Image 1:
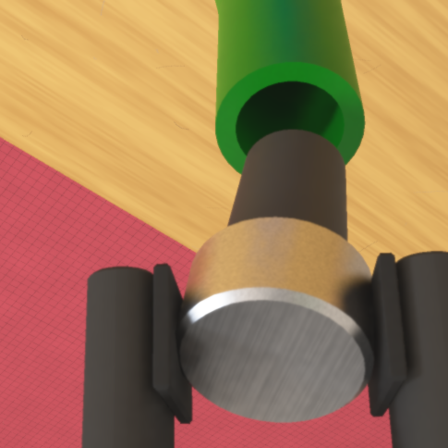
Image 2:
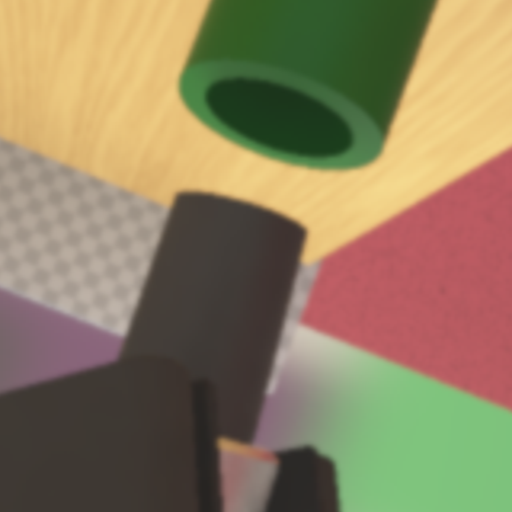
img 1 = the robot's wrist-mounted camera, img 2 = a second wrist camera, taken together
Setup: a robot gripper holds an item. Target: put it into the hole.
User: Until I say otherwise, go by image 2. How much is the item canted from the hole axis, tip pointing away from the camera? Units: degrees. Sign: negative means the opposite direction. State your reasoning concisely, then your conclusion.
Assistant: If it were straight, the item would be seen about 73° from end-on
It's seen about 79° from end-on
Its rear end leans 79 - 73 = 6° away from the camera, so its tip points toward the camera
Answer: -6

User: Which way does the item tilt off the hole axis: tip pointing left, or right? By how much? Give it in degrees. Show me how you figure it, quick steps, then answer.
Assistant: Tip at (241, 214)
10 mm back along its center line: (215, 298)
If it were straight, that would be at (210, 295)
The difference has a component of 6.1 px right
At about 8.85 px/mm, that's 6.1 / 8.85 = 0.7 mm
Its rear end leans asin(0.7 / 10) = 4° that way, so its tip points left
Answer: 4° left

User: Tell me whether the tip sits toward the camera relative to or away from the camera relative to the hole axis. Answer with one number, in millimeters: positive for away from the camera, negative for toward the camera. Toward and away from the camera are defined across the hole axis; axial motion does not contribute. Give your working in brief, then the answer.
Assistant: Image 2: tip at (241, 214), hole at (278, 120)
Image 1: tip at (294, 172), hole at (289, 128)
Let g be the gap along the axis, d the offset away from image 2's camera, and s the offset to the right in image 2
s ≈ -0.1 mm
In image 2 it looks 11.0 mm out along the axis: 0.92 g + 0.39 d = 11.0
In image 1 it looks 0.2 mm across the axis (right is positive): -0.79 d - 0.61 s = 0.2
Solving: g = 12.0 mm, d = -0.2 mm
Answer: -0.2
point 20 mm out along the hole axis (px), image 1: (296, 204)
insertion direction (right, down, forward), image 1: [0.01, -0.67, 0.75]
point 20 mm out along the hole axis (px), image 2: (216, 279)
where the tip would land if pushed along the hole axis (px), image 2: (277, 119)
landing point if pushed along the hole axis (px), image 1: (290, 128)
